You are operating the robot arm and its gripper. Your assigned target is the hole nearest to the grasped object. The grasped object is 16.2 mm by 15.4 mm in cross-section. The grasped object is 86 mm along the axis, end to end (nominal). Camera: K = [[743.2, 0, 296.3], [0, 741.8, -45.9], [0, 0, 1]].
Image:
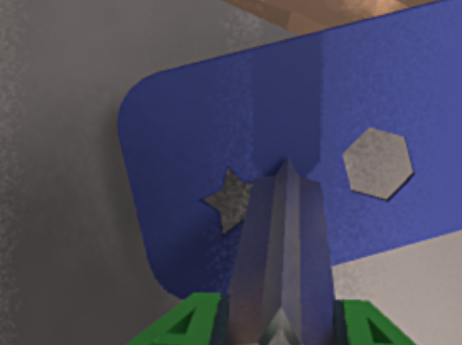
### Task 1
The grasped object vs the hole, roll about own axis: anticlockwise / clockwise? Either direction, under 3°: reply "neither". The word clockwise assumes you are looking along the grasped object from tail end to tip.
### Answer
Clockwise
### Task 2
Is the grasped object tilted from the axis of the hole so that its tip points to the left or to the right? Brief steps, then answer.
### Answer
Tip at (286, 190)
50 mm back along its center line: (282, 270)
If it were straight, that would be at (301, 265)
The difference has a component of 18.6 px to the left
At about 5.75 px/mm, that's 18.6 / 5.75 = 3.2 mm
Its tail end leans asin(3.2 / 50) = 4° that way, so its tip points to the right
Answer: Right
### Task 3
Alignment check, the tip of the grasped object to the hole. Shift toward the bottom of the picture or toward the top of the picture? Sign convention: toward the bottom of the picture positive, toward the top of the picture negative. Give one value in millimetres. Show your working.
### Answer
Tip at (286, 190), hole at (236, 203)
Gap along the axis ≈ 2.3 mm
Pushed straight in, it lands at (286, 188)
Its miss has a component of 14.3 px toward the top of the picture
Scale that way ≈ 4.17 px/mm
Offset = 14.3 / 4.17 = 3.4 mm
Answer: 3.4
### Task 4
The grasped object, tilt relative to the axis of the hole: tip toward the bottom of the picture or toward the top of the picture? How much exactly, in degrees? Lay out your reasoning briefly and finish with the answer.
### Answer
Tip at (286, 190)
50 mm back along its center line: (282, 270)
If it were straight, that would be at (301, 265)
The difference has a component of 4.9 px toward the bottom of the picture
At about 5.87 px/mm, that's 4.9 / 5.87 = 0.8 mm
Its tail end leans asin(0.8 / 50) = 1° that way, so its tip points toward the top of the picture
Answer: Up, 1°
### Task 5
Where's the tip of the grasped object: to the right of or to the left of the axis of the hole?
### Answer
Right
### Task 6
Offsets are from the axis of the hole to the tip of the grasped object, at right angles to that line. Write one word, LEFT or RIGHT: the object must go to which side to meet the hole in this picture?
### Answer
LEFT
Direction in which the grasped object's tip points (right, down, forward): [0.00, 0.04, 1.00]
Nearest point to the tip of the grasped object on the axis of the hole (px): (236, 205)
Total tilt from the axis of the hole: 4°
